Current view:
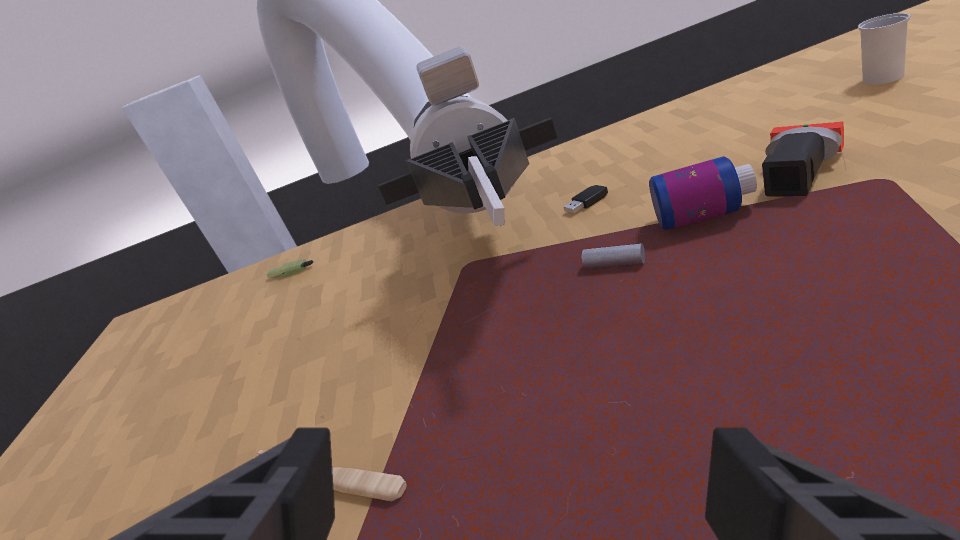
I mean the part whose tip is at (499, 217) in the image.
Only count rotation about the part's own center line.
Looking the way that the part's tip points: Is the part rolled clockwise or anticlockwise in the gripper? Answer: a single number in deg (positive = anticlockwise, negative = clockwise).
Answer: 16.5

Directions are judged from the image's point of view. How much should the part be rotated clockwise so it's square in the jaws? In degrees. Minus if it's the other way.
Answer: -16.5

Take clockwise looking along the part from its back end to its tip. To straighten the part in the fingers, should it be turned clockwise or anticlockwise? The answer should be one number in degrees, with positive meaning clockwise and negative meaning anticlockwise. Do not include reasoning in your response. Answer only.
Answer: 16.5
